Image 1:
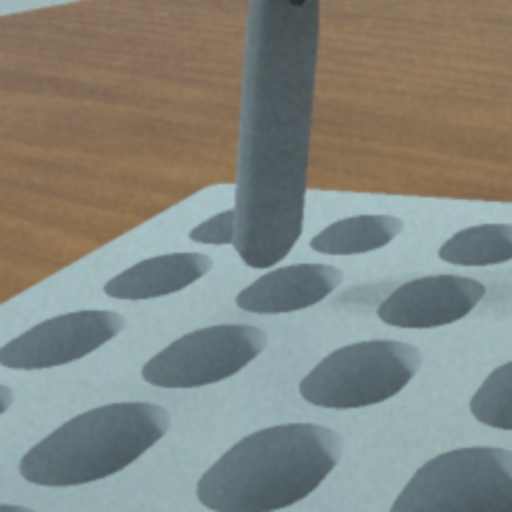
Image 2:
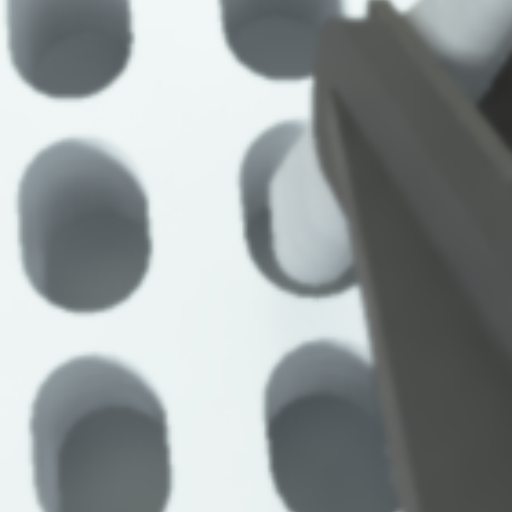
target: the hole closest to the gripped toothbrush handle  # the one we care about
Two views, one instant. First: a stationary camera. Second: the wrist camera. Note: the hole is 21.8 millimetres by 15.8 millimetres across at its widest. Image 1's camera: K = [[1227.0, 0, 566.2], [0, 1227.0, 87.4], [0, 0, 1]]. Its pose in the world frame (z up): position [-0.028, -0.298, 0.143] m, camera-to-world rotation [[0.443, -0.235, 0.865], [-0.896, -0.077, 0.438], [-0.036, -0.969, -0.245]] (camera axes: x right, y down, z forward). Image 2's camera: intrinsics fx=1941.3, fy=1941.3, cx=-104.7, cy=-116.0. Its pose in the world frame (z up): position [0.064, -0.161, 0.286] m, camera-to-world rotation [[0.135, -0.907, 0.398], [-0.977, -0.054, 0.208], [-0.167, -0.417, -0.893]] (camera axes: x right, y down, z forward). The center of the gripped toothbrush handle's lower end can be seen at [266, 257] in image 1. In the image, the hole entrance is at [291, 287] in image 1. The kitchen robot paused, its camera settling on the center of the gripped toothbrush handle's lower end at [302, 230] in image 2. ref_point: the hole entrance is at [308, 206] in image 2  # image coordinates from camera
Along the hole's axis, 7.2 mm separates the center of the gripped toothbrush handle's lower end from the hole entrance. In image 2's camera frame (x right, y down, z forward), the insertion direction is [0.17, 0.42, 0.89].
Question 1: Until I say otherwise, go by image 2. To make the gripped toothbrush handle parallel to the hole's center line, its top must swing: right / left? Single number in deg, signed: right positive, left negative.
-11
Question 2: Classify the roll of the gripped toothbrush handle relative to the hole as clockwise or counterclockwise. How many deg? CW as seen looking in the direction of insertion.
2° clockwise
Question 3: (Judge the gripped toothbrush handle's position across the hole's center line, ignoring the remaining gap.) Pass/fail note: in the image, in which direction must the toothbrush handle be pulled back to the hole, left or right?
Right
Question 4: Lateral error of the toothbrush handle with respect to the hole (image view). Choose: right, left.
Left
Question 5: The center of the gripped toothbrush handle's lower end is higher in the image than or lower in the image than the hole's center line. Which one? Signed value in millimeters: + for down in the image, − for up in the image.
4.7
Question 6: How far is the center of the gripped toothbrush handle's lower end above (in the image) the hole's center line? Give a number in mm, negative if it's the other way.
-4.7
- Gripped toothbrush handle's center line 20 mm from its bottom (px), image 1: [274, 148]
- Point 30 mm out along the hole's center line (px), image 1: [275, 121]
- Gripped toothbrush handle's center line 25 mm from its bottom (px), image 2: [353, 166]
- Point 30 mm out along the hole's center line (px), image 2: [315, 128]
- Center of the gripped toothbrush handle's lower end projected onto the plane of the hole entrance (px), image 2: [300, 246]
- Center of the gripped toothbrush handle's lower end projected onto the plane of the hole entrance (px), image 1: [270, 297]
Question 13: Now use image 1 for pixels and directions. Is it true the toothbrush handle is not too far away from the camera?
Yes
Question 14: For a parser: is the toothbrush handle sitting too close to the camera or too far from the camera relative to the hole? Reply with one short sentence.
It is too close to the camera.
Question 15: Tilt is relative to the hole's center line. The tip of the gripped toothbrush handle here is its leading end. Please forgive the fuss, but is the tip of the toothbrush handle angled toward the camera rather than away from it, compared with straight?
No
